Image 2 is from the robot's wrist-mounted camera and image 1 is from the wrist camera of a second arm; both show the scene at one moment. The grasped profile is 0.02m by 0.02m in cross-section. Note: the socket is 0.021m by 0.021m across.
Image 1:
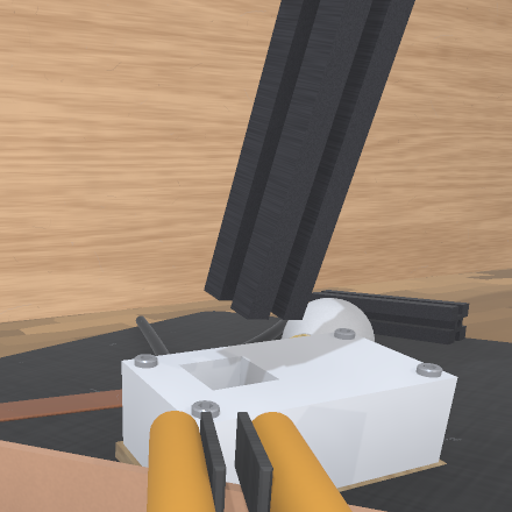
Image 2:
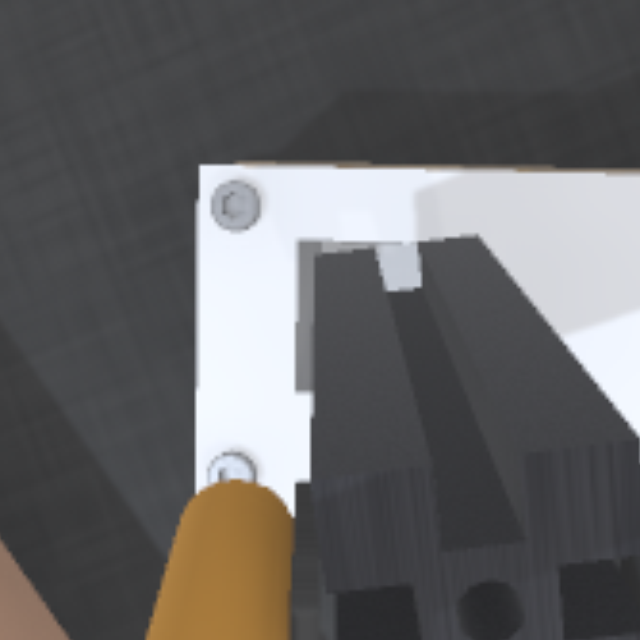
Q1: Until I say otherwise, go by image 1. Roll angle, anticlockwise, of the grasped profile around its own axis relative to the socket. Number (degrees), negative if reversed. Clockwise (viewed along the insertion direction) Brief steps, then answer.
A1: Across its leading end, its midline runs from (224, 304) to (278, 305)
Matched to the socket, that would run from (221, 302) to (281, 307)
So it's rolled about 8° anticlockwise
Answer: 8
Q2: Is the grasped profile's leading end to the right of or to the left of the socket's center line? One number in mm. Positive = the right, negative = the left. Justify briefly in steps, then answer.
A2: Leading end at (252, 305), socket at (228, 372)
Gap along the axis ≈ 18.7 mm
Pushed straight in, it lands at (248, 368)
Its miss has a component of 19.7 px to the right
Scale that way ≈ 3.51 px/mm
Offset = 19.7 / 3.51 = 5.6 mm
Answer: 5.6
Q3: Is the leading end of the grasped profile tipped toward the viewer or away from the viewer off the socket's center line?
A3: away
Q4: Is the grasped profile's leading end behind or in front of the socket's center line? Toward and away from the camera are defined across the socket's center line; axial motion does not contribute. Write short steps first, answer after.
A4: Leading end at (252, 305), socket at (228, 372)
Gap along the axis ≈ 18.7 mm
Pushed straight in, it lands at (248, 368)
Its miss has a component of 4.4 px away from the viewer
Scale that way ≈ 1.21 px/mm
Offset = 4.4 / 1.21 = 3.6 mm
Answer: behind
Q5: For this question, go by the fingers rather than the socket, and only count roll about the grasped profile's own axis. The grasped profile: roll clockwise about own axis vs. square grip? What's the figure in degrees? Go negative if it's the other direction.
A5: -8
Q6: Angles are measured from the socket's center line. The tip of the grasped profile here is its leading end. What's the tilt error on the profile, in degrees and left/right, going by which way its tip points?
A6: 13° left
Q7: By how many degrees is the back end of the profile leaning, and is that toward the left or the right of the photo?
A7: 13°, toward the right.
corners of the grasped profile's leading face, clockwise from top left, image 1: (203, 290), (257, 292), (302, 319), (247, 319)
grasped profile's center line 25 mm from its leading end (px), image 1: (281, 213)
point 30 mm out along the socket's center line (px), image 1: (234, 265)
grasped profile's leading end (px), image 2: (405, 325)
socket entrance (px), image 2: (371, 319)
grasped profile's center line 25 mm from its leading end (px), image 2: (418, 370)
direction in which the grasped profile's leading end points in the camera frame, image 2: [-0.03, -0.31, 0.95]
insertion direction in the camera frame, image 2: [0.14, -0.16, 0.98]
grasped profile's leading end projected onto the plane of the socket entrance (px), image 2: (419, 319)
